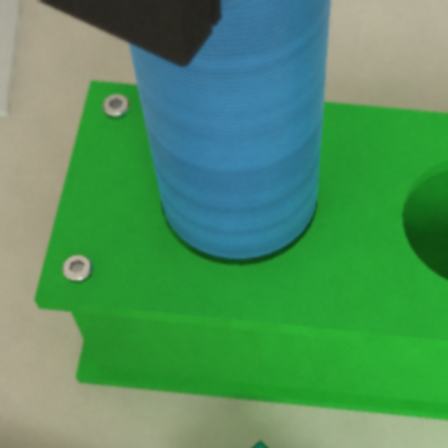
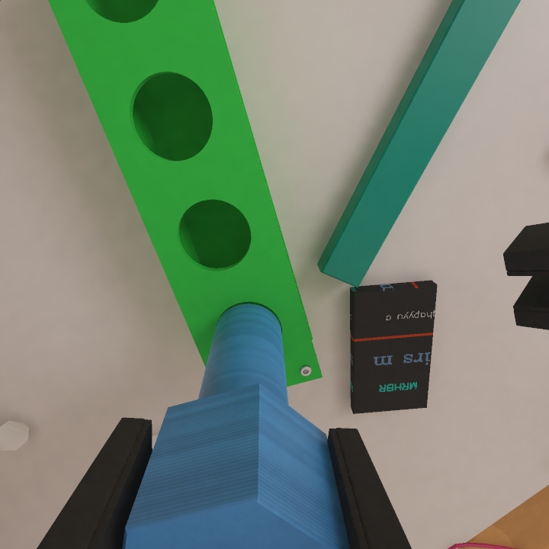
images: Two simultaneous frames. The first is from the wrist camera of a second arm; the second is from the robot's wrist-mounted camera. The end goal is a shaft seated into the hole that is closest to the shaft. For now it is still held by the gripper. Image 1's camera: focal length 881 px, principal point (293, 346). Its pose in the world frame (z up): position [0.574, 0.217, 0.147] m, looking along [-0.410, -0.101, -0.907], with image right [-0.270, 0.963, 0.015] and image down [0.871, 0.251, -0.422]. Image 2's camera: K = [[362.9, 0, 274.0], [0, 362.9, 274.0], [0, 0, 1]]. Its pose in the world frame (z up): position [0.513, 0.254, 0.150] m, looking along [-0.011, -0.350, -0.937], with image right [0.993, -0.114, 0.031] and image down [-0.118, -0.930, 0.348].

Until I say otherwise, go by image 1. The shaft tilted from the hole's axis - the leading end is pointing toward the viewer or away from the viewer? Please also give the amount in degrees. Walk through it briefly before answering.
If it were straight, the shaft would be seen about 35° from end-on
It's seen about 35° from end-on
Its rear end leans 35 - 35 = 0°
So: 0 degrees
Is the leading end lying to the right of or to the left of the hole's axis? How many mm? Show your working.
Leading end at (239, 191), hole at (239, 197)
Gap along the axis ≈ 1.5 mm
Pushed straight in, it lands at (240, 196)
Its miss has a component of 0.4 px to the right
Scale that way ≈ 6.42 px/mm
Offset = 0.4 / 6.42 = 0.1 mm
So: 0.1 mm right
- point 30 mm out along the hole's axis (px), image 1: (229, 59)
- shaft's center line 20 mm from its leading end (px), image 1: (233, 104)
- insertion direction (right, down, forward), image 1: [-0.01, 0.42, 0.91]
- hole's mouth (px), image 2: (248, 331)
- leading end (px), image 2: (248, 334)
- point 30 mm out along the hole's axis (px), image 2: (245, 383)
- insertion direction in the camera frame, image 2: [-0.03, -0.35, 0.94]
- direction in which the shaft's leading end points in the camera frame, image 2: [-0.03, -0.35, 0.94]
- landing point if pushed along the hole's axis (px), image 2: (248, 331)
